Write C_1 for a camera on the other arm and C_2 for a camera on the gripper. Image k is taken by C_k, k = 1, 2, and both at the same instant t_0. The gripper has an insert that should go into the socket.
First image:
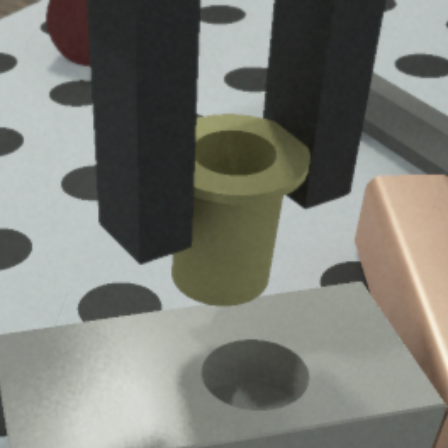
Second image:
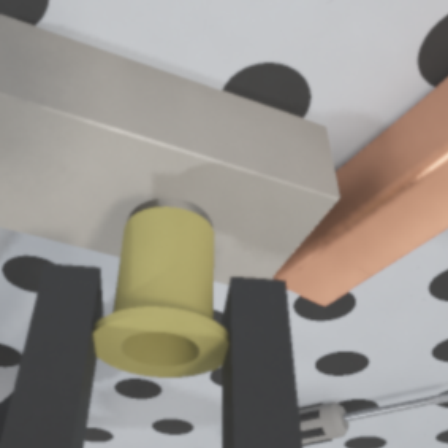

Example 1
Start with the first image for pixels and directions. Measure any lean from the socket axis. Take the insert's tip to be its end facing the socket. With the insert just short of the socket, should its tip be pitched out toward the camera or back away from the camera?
Out toward the camera
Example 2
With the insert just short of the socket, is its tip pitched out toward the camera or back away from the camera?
Back away from the camera
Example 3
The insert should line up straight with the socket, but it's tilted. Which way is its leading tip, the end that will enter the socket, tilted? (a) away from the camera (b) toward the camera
a
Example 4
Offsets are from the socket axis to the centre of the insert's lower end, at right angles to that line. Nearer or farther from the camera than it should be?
farther
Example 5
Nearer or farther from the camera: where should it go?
nearer
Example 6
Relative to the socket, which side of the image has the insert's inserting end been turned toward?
Left
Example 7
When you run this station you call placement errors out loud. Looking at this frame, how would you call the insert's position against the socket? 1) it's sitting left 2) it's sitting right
1
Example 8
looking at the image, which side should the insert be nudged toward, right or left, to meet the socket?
right
